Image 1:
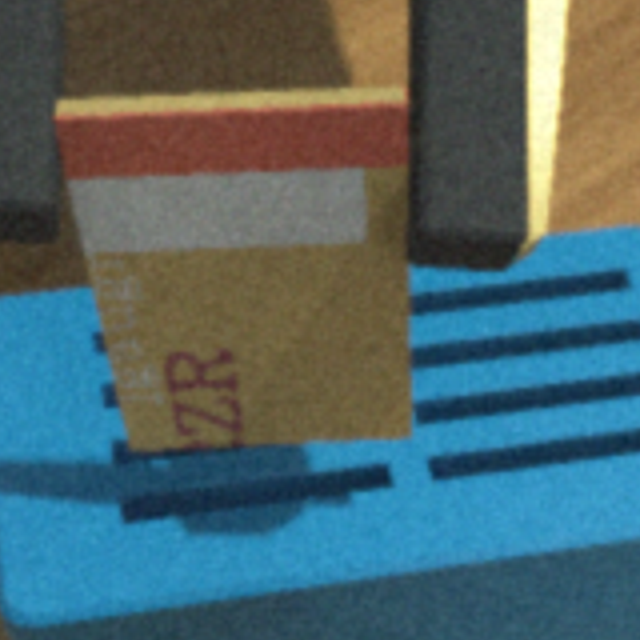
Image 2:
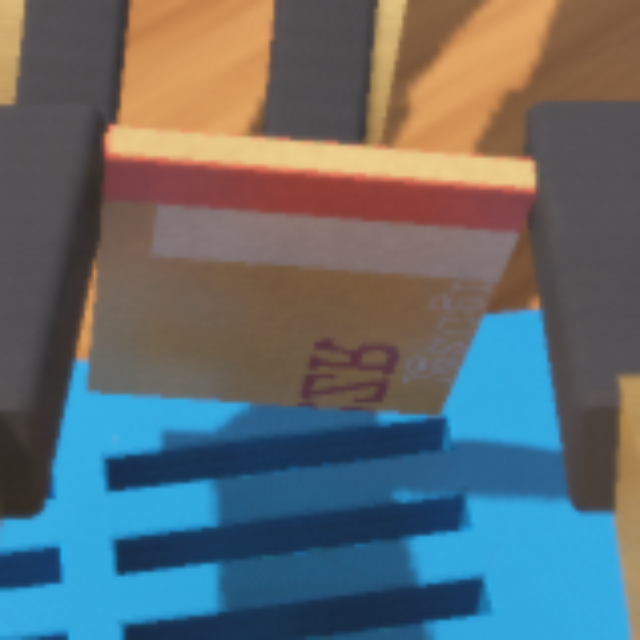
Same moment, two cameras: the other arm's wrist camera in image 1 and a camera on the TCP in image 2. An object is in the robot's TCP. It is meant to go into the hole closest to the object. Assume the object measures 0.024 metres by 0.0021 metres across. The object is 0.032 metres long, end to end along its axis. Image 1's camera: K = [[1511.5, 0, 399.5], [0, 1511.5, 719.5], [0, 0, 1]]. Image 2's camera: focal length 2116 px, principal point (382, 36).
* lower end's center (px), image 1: (271, 437)
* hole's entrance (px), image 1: (256, 491)
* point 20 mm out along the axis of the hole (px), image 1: (251, 346)
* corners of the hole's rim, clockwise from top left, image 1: (117, 497), (386, 461), (392, 485), (121, 523)
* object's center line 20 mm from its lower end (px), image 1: (247, 245)
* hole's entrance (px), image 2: (281, 451)
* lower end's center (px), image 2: (264, 391)
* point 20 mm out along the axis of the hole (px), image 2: (293, 287)
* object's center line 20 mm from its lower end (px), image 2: (299, 256)
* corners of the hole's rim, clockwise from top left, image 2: (105, 456), (447, 415), (455, 447), (108, 490)
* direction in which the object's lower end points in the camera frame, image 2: [-0.15, 0.54, 0.83]
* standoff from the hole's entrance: 8.0 mm
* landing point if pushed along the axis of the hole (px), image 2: (261, 453)
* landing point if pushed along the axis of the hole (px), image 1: (272, 490)
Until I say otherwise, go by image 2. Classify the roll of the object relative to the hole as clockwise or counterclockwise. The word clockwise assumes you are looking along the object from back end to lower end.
clockwise
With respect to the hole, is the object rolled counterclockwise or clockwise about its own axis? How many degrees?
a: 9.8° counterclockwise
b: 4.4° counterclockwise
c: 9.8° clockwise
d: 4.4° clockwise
c
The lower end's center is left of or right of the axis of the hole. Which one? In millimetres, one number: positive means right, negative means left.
-1.4
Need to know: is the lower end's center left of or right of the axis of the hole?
left
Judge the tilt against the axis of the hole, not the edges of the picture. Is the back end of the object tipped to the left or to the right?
right
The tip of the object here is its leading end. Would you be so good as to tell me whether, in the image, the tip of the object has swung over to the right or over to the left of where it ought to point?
It has swung 4.7° over to the left.
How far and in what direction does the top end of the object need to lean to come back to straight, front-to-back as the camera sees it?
8.5° away from the camera
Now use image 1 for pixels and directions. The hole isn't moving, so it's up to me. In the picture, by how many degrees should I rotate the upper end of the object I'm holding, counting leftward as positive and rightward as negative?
-4.3°
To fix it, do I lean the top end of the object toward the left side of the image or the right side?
Right side
